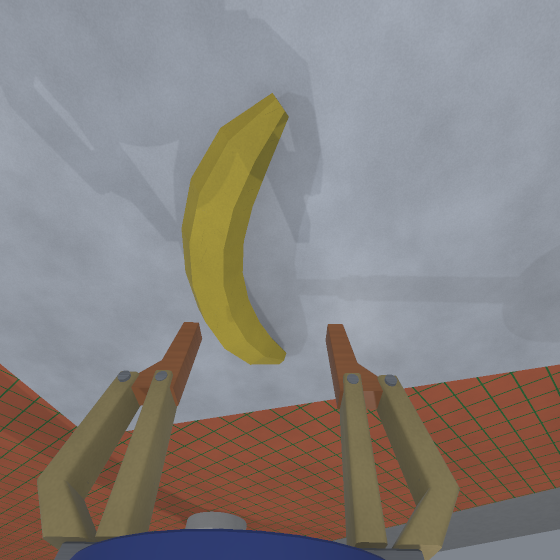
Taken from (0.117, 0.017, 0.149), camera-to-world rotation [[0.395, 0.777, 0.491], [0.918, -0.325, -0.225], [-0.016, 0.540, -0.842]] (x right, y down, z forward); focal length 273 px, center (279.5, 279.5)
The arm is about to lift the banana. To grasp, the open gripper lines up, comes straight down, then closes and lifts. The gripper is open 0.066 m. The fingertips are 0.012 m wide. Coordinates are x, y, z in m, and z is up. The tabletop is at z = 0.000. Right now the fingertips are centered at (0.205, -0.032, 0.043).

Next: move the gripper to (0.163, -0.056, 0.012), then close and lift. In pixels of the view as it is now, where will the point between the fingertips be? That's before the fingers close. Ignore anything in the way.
(197, 253)

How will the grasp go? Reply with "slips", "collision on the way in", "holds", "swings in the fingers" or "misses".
holds
